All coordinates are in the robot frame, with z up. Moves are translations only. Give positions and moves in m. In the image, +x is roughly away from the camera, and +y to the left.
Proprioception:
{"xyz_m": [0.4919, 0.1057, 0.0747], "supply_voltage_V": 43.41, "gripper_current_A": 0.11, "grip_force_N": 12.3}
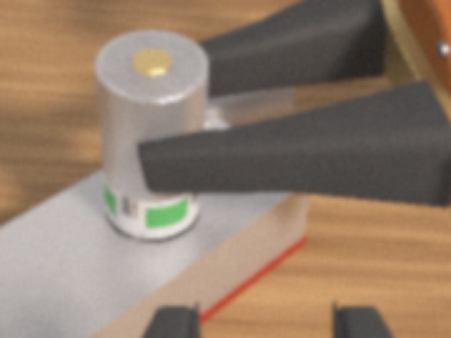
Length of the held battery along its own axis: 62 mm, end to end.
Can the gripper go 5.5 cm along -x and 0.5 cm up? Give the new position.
[0.4369, 0.1057, 0.0797]
